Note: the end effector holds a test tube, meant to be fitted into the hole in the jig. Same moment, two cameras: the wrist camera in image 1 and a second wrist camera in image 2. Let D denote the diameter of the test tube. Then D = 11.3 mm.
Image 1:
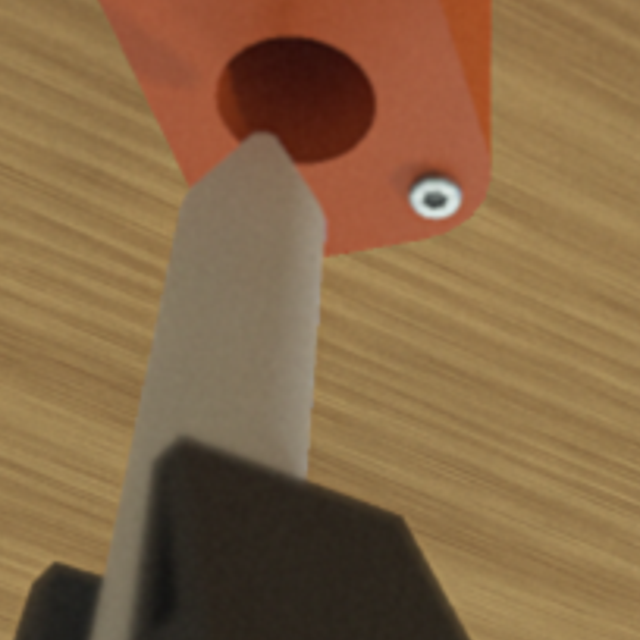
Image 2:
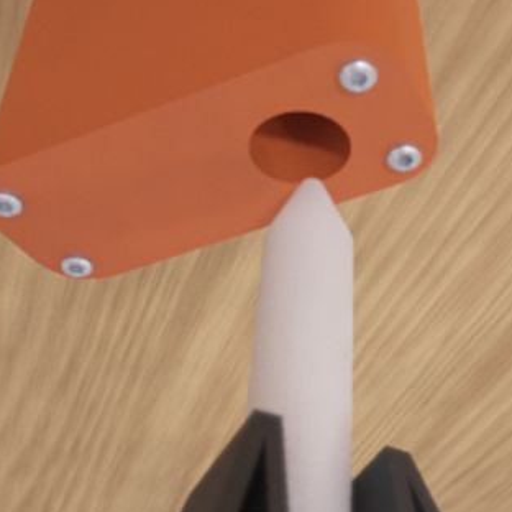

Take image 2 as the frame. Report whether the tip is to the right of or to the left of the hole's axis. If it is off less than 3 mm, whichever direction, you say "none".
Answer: none
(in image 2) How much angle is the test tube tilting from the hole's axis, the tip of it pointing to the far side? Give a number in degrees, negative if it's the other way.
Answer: +2
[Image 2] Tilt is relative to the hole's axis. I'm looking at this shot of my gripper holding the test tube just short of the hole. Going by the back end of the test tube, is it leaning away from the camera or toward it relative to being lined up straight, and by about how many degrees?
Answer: Toward the camera, 2°
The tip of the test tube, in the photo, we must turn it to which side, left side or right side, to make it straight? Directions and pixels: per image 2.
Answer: left
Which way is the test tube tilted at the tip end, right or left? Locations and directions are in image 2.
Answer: Right
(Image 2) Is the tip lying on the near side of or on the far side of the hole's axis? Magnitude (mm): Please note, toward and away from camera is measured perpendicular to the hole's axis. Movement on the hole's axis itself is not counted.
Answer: Far side, 2 mm
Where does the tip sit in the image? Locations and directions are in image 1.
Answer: [262, 146]
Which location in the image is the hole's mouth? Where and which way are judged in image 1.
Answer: [295, 102]
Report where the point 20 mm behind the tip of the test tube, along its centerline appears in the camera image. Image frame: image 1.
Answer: [239, 311]
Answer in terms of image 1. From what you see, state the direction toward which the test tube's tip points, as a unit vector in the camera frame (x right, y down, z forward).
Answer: [0.04, -0.59, 0.81]
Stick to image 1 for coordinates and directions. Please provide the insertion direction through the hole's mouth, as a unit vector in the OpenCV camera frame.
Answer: [0.08, -0.63, 0.78]
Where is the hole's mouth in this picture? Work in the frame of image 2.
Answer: [300, 149]
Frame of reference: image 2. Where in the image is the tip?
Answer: [311, 185]
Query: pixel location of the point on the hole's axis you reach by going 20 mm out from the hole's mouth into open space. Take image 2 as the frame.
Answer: [301, 269]
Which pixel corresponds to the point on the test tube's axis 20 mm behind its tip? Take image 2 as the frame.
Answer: [304, 309]
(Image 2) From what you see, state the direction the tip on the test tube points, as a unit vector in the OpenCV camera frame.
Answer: [0.00, -0.75, 0.66]
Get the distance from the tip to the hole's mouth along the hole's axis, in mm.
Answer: 5 mm
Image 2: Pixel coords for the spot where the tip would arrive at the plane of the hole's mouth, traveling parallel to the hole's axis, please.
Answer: [311, 160]
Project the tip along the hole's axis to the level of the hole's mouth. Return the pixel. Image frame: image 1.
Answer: [268, 112]
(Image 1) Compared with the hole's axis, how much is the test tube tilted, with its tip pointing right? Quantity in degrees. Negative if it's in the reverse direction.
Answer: -2
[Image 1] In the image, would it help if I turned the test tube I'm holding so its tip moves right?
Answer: Yes
